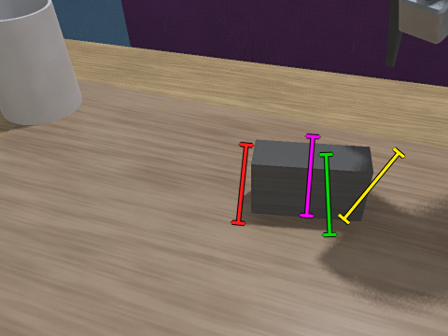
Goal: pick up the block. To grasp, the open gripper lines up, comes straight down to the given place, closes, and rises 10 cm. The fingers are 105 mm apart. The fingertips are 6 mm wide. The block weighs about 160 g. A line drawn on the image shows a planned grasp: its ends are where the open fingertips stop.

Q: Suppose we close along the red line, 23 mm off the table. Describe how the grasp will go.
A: The fingers miss it, and close on air.
